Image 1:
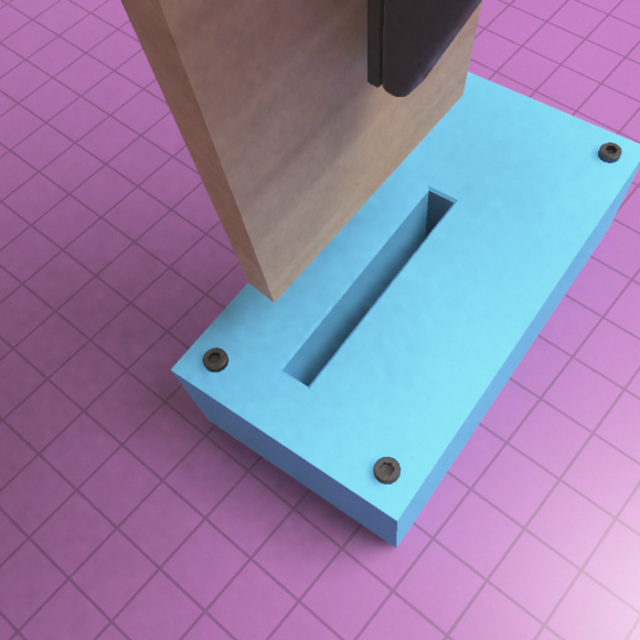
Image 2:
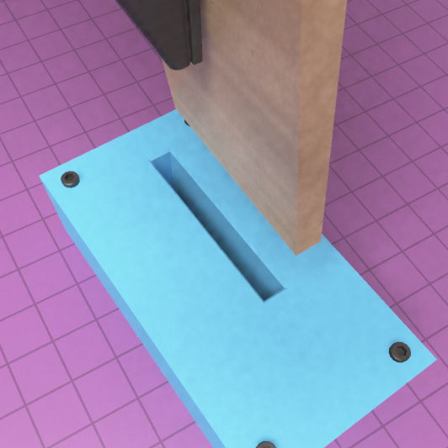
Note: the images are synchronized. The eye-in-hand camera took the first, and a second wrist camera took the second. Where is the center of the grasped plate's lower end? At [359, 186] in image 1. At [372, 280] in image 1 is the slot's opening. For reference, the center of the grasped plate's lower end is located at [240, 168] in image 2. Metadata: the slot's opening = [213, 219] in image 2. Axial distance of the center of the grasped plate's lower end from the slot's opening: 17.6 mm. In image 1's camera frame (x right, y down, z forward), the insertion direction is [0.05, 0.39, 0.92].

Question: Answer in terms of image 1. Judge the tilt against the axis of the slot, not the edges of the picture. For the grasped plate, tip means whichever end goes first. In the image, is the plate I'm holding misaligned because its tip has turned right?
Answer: No
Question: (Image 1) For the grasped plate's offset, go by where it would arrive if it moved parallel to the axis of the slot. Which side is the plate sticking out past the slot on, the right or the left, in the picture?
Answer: left
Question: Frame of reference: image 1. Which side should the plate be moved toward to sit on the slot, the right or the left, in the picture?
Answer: right
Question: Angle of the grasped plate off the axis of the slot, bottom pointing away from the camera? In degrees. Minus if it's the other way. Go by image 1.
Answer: 10
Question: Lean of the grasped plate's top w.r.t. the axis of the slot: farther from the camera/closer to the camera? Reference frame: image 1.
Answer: closer
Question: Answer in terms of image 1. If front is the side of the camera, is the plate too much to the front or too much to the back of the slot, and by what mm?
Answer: Too much to the back, 4.7 mm.
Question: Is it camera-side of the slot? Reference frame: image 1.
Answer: No.
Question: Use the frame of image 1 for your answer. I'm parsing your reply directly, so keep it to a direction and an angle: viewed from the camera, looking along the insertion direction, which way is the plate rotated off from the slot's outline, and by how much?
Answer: clockwise 5°
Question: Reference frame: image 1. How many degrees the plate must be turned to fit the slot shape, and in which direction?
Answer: 5° counterclockwise
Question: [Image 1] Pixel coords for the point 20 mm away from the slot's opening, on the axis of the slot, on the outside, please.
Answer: [368, 198]
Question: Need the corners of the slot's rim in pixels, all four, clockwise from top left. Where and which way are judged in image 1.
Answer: [428, 188], [454, 200], [307, 385], [281, 368]
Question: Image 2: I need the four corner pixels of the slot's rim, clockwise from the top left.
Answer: [150, 159], [169, 149], [284, 287], [264, 300]
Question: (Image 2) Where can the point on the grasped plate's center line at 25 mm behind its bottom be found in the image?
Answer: [223, 47]
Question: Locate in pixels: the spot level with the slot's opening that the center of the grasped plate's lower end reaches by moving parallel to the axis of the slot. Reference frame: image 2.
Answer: [234, 221]
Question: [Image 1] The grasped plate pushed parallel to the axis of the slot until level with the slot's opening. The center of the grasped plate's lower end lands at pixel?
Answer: [364, 258]
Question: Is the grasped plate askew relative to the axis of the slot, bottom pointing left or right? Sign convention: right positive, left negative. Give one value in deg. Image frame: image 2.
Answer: 10
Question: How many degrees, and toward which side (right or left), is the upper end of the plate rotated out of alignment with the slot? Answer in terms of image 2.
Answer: 10° to the left
